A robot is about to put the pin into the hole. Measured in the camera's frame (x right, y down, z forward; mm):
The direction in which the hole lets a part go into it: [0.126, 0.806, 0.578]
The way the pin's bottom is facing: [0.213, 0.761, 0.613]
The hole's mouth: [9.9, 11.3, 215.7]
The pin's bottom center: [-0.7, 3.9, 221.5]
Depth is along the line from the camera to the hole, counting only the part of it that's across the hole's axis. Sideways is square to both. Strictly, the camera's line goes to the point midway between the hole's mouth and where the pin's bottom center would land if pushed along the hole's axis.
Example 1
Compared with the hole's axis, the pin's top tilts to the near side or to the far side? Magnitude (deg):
Near side, 2.8 degrees
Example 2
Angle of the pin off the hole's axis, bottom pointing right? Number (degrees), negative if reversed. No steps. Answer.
5.3
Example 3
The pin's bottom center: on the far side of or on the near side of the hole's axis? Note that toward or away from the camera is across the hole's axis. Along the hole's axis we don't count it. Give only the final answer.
Far side
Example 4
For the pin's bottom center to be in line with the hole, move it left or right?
Right
